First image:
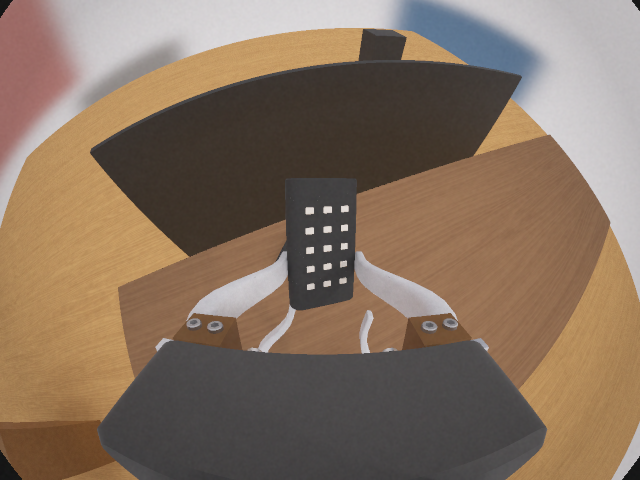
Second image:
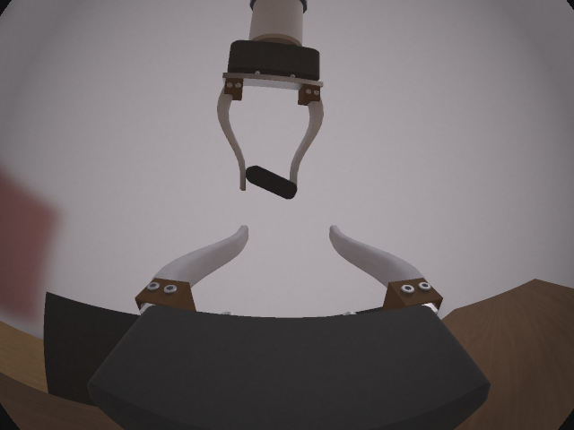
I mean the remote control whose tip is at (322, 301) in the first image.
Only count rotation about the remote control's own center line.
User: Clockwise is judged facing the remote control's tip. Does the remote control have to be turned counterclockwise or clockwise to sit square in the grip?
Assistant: Counterclockwise
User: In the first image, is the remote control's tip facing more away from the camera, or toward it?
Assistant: Away
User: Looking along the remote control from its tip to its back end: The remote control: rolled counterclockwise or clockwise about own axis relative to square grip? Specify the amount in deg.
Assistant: Clockwise, 23.7°
